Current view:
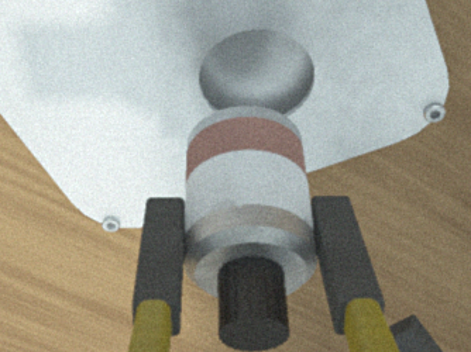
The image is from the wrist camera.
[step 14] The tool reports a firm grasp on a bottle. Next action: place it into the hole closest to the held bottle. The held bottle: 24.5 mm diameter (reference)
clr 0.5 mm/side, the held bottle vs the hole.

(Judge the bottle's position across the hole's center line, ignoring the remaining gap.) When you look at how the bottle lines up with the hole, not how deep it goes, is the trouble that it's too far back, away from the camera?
Yes

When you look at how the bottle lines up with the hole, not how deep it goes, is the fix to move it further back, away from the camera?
No

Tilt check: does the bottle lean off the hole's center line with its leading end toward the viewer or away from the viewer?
Toward

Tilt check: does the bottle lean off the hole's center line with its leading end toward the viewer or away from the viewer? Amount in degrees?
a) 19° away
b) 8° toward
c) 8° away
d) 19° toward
b

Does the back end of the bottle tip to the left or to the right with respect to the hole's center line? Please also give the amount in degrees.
1° left
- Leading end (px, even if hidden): (243, 139)
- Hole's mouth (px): (256, 79)
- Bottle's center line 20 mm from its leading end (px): (247, 215)
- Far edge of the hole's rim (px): (260, 124)
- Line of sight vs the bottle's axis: 48°
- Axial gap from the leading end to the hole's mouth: 12 mm
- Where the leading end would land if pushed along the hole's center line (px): (241, 107)
